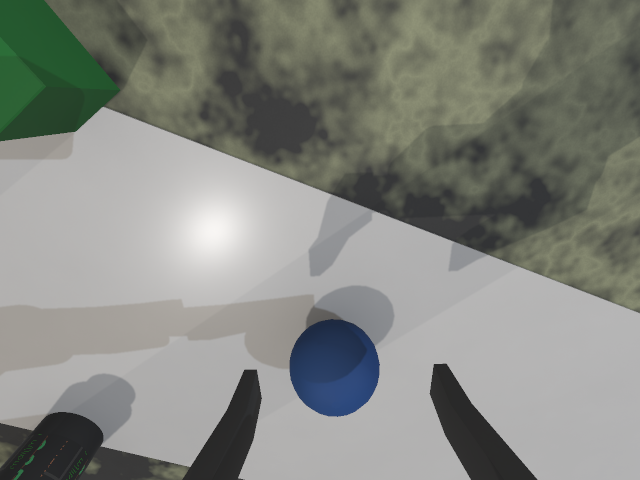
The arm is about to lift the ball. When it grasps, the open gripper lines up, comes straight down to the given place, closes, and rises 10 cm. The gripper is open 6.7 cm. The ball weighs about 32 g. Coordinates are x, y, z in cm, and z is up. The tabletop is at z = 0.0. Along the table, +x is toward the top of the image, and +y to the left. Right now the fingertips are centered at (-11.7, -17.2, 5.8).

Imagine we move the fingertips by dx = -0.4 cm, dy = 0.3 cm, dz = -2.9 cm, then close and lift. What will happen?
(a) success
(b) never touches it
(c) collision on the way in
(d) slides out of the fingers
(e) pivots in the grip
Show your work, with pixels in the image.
Open fingertips: (264, 340) and (404, 335)
Their height above the table: 2.9 cm
Way in: clear.
The fingers overlap it by 1.2 cm from their tips.
They meet a corner or a slope.
That's too steep for friction to hold.
Answer: d

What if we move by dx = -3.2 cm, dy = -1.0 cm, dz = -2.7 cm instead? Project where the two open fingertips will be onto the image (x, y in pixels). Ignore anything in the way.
(293, 385) and (424, 381)

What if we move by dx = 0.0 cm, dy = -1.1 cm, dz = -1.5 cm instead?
(291, 355) and (446, 350)

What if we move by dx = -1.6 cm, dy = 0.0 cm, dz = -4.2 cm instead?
(276, 341) and (401, 337)

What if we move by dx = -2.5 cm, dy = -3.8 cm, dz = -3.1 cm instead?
(348, 370) and (479, 366)

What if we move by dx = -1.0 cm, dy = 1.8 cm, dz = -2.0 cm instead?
(229, 363) and (374, 358)
